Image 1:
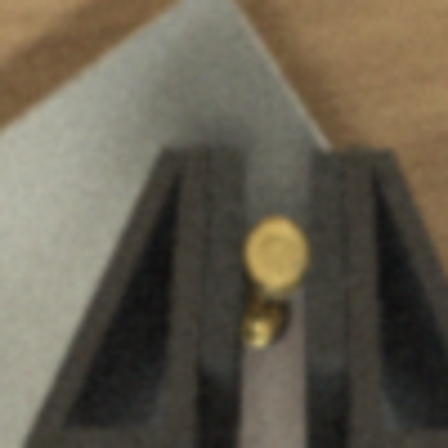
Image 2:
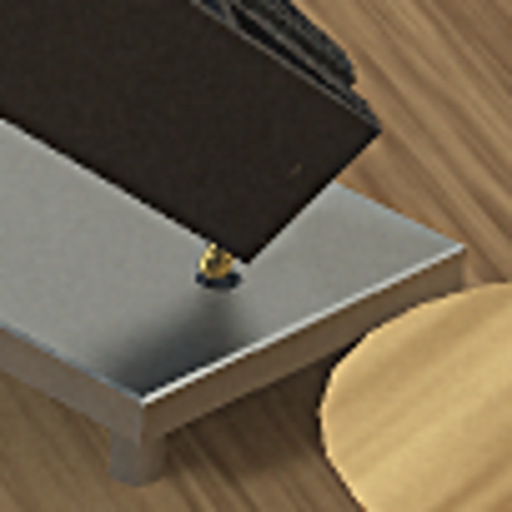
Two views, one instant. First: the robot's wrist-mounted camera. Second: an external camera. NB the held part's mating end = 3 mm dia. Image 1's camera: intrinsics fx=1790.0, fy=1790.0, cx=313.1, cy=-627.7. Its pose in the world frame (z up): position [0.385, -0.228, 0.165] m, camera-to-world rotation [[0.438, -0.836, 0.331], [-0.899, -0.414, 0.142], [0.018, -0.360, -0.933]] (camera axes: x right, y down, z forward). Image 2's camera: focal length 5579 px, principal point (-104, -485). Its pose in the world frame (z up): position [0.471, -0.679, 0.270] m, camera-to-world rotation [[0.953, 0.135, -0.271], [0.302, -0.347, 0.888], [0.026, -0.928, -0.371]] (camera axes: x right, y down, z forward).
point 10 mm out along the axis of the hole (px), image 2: (223, 184)

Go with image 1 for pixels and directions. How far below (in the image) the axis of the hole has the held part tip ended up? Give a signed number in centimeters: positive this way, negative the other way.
0.1

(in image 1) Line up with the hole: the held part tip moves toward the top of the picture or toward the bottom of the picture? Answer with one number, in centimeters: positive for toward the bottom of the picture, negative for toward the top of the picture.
-0.1
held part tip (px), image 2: (211, 270)
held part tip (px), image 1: (257, 323)

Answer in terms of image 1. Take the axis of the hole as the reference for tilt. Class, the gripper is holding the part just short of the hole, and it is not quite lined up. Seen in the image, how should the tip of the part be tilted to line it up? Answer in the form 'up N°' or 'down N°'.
up 19°
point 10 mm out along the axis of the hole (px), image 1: (262, 332)
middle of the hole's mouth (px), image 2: (218, 278)
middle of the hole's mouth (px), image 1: (263, 313)

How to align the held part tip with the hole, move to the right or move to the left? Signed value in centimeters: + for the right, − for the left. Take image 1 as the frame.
0.0

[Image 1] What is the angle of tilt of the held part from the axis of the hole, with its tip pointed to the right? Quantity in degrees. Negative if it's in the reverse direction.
-4
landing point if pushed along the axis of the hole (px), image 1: (257, 322)
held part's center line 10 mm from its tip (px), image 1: (266, 290)
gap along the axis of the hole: 0.1 cm
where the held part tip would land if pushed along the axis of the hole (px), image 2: (211, 276)
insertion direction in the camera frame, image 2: [-0.03, 0.93, 0.37]

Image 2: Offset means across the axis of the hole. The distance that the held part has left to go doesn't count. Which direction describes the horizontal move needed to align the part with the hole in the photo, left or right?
Right
